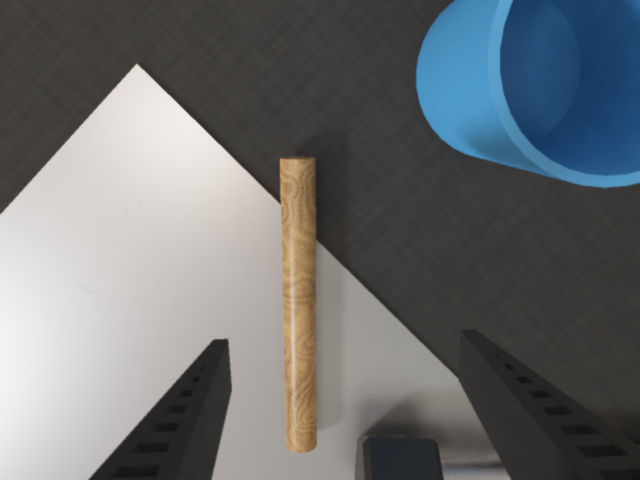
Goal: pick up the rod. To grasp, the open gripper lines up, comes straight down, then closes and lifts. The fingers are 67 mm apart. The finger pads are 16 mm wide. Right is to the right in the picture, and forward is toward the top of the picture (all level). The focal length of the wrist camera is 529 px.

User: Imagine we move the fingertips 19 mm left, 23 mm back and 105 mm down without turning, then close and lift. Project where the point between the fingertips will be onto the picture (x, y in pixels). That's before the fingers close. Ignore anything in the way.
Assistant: (290, 306)

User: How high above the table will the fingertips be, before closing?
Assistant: 8 mm

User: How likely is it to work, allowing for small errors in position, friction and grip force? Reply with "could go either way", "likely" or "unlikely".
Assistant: likely
